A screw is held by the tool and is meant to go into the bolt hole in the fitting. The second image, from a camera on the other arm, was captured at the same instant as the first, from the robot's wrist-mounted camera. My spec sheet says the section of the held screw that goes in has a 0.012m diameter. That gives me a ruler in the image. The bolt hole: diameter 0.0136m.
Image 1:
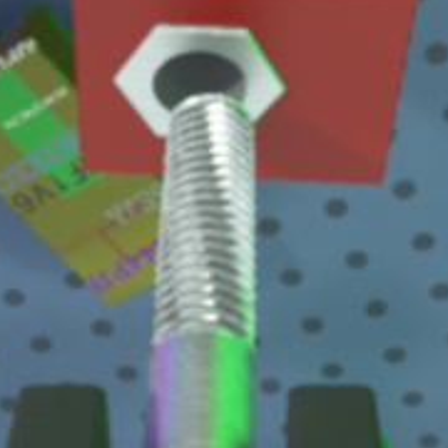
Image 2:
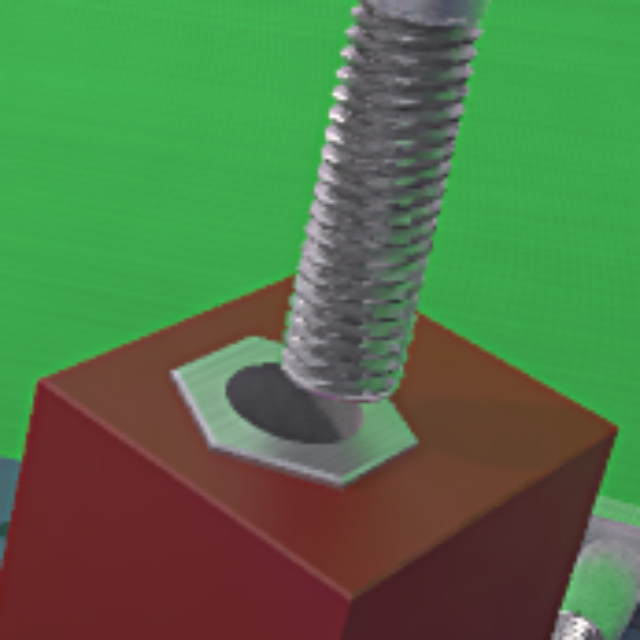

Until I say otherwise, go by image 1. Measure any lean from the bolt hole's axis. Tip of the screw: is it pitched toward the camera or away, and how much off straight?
Away, 2°
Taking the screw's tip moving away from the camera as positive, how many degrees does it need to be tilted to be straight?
-2°
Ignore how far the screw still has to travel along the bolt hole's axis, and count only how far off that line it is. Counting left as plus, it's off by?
-1.9 mm
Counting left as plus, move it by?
1.9 mm
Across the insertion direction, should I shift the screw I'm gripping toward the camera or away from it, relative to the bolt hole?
I should shift it toward the camera.
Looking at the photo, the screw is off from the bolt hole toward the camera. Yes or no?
No
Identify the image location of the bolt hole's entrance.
(199,86)
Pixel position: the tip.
(211,123)
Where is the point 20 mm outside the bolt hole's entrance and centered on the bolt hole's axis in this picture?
(192,197)
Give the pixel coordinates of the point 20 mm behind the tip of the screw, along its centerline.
(207,235)
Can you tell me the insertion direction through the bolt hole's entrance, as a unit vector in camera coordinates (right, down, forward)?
[0.01, -0.60, 0.80]
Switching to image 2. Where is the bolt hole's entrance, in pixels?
(294,402)
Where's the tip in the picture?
(338,372)
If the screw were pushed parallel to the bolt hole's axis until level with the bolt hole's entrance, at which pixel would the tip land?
(329,411)
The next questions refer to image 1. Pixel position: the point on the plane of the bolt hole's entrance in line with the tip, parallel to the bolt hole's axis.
(212,101)
